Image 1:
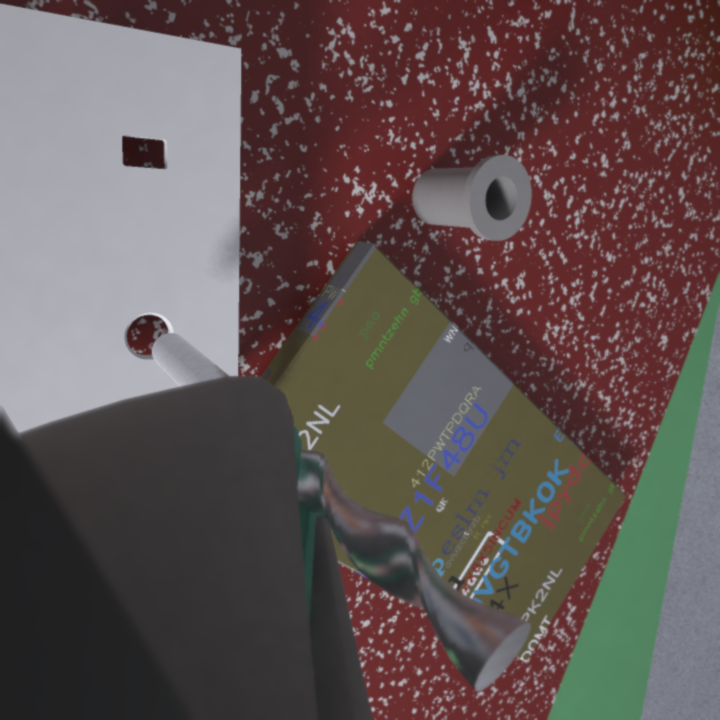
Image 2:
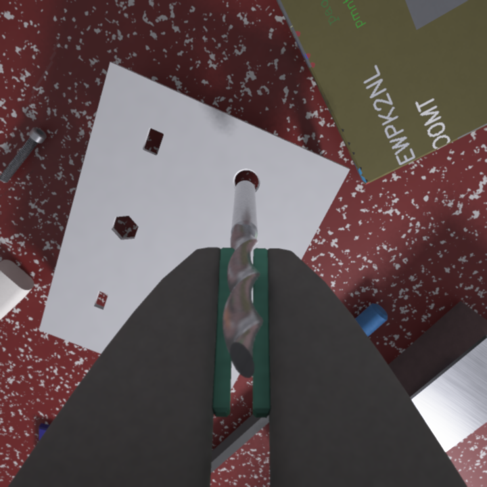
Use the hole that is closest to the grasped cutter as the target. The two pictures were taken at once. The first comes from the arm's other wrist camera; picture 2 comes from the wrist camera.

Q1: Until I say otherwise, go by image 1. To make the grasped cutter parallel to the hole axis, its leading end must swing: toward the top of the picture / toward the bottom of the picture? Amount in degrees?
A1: 4 degrees down
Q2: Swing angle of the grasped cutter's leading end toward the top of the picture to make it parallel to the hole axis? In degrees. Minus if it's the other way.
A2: -4
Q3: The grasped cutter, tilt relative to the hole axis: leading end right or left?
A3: left
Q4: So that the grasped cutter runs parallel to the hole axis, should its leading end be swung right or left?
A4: right
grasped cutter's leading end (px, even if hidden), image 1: (168, 349)
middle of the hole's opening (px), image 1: (149, 336)
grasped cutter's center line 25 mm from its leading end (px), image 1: (232, 407)
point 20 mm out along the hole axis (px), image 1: (185, 365)
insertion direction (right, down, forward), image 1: [-0.52, -0.23, 0.82]
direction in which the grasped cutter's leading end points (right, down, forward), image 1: [-0.54, -0.29, 0.79]
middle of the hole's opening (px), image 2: (246, 182)
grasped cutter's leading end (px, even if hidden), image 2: (245, 189)
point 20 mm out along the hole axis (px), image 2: (240, 204)
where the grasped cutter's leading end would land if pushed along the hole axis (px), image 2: (247, 180)
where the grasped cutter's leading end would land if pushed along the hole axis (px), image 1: (153, 336)
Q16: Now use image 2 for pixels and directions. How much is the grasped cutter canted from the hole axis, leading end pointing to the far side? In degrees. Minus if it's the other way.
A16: +1
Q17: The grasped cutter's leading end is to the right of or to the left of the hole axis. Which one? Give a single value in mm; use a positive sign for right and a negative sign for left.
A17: 0
